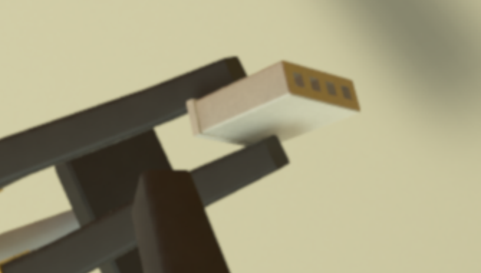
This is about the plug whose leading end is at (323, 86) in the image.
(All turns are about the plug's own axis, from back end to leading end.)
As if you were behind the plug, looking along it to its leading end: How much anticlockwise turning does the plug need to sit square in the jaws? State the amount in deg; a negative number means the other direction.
-22
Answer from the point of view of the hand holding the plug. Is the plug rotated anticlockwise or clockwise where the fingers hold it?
Anticlockwise
